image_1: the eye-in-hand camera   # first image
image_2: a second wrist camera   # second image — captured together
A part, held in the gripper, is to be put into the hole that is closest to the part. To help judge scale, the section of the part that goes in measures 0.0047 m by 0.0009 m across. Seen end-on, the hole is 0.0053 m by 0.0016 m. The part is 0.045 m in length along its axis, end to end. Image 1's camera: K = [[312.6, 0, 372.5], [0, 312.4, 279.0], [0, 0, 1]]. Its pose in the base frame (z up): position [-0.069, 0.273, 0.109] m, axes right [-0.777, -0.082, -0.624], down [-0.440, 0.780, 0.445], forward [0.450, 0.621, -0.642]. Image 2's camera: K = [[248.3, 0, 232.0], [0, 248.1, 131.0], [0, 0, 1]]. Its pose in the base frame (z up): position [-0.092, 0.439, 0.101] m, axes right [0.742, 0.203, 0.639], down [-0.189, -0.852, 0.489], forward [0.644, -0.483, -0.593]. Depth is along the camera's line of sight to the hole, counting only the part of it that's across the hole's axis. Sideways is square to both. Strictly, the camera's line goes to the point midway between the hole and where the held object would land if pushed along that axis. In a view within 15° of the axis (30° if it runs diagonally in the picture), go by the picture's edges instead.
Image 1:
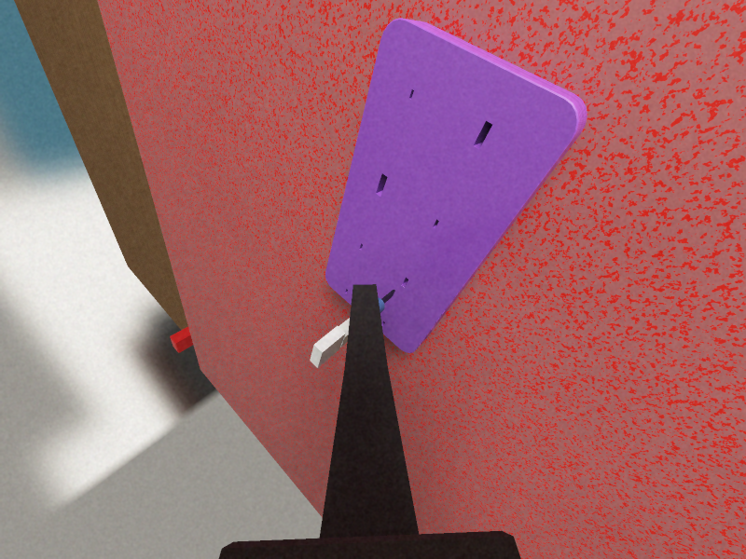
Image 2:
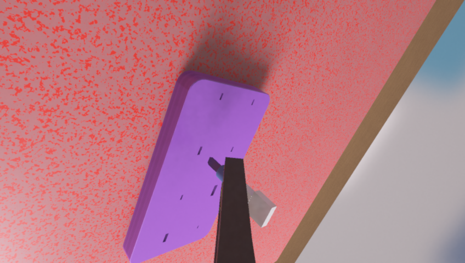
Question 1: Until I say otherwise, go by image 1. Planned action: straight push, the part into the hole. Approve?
Yes. It's lined up and straight, so push it straight in.

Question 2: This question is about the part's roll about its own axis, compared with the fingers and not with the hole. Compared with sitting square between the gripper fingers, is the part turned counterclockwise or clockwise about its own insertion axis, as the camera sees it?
Clockwise

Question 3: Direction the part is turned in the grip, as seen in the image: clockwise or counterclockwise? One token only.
clockwise
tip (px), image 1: x=393, y=292
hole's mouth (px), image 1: x=405, y=282
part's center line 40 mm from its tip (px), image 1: x=326, y=348
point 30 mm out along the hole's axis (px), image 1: x=361, y=318
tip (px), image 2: x=209, y=159
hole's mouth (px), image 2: x=200, y=150
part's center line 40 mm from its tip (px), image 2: x=261, y=209
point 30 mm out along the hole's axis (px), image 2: x=234, y=183
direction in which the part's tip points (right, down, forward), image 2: [-0.64, -0.49, 0.60]
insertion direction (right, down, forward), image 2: [-0.64, -0.49, 0.59]
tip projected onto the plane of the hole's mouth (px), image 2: x=199, y=150
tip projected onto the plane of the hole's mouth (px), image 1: x=405, y=282

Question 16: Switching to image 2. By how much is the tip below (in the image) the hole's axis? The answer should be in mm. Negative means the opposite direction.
0.1
